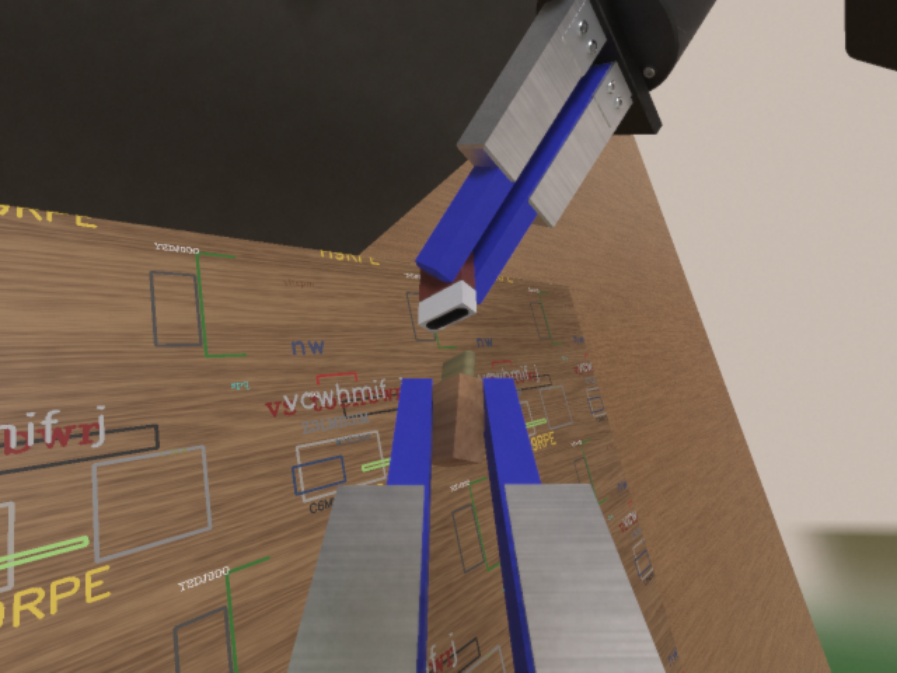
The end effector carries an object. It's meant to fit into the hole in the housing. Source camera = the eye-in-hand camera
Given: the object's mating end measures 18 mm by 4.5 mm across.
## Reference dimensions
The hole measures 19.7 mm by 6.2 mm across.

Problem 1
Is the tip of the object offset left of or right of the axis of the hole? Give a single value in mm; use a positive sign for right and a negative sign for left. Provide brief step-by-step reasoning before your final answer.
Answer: Leading end at [458, 358], hole at [446, 319]
Gap along the axis ≈ 18.8 mm
Pushed straight in, it lands at [457, 314]
Its miss has a component of 10.7 px right
Scale that way ≈ 2.63 px/mm
Offset = 10.7 / 2.63 = 4.1 mm
=> +4.1
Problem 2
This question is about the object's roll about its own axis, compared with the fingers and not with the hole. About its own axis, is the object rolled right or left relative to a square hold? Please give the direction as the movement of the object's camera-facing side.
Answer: right
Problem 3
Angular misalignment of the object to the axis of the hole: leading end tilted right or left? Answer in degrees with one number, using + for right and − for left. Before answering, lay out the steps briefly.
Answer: Leading end at [458, 358]
30 mm back along its center line: [451, 444]
If it were straight, that would be at [461, 441]
The difference has a component of 9.7 px left
At about 3.13 px/mm, that's 9.7 / 3.13 = 3.1 mm
Its rear end leans asin(3.1 / 30) = 6° that way, so its leading end points right
=> +6
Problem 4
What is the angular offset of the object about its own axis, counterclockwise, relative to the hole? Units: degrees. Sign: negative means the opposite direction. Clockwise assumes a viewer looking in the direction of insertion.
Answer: +19
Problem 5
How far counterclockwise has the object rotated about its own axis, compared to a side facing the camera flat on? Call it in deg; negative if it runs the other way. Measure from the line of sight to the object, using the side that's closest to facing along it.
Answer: -31
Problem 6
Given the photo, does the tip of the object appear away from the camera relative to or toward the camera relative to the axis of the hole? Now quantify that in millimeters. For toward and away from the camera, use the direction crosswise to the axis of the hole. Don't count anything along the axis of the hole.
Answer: toward, 2.9 mm
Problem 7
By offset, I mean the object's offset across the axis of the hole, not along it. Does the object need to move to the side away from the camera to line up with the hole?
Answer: Yes
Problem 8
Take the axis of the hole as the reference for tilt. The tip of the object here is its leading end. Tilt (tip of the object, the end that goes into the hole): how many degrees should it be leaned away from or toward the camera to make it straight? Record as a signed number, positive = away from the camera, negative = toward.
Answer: 7°
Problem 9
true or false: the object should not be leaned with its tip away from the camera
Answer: false
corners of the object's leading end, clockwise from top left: [441, 362], [466, 349], [477, 353], [451, 365]
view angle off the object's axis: 68°
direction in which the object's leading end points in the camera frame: [0.09, -0.90, 0.42]
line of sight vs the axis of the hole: 56°
